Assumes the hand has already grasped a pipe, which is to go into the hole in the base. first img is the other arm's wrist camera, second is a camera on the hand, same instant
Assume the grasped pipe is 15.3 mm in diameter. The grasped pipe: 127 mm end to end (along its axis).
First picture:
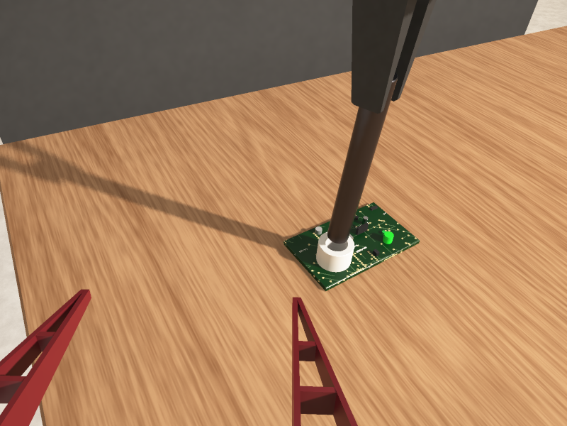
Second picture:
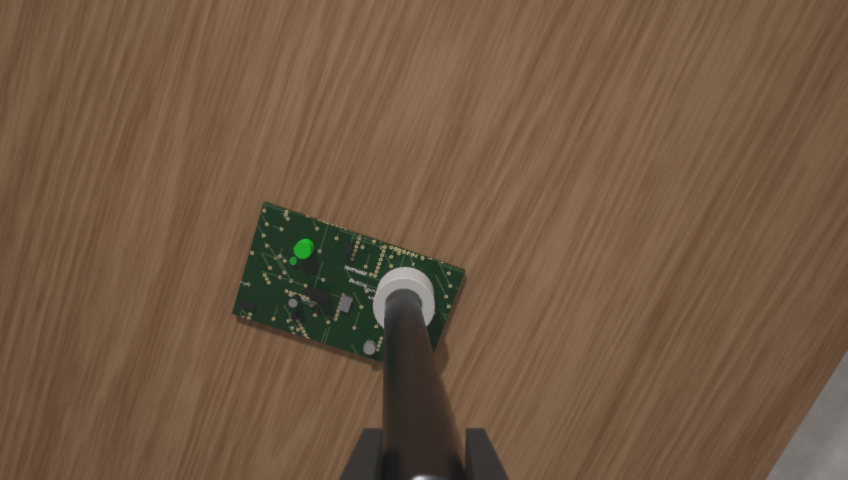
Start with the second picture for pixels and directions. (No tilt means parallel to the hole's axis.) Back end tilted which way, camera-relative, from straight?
Toward the camera.
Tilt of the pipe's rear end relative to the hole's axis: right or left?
right
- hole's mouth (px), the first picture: [336, 242]
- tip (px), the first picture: [337, 235]
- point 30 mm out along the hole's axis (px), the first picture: [342, 211]
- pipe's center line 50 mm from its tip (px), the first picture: [352, 184]
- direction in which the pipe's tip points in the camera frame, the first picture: [-0.09, 0.67, 0.74]
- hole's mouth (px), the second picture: [403, 307]
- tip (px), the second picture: [403, 313]
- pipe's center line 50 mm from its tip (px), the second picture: [408, 356]
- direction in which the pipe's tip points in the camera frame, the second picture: [-0.07, -0.12, 0.99]
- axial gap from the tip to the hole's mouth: 7.9 mm
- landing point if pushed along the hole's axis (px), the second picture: [403, 307]
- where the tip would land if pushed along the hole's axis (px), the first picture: [336, 243]
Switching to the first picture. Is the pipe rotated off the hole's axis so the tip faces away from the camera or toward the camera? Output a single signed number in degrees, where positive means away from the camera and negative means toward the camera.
6
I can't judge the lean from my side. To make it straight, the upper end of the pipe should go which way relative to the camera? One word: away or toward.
away
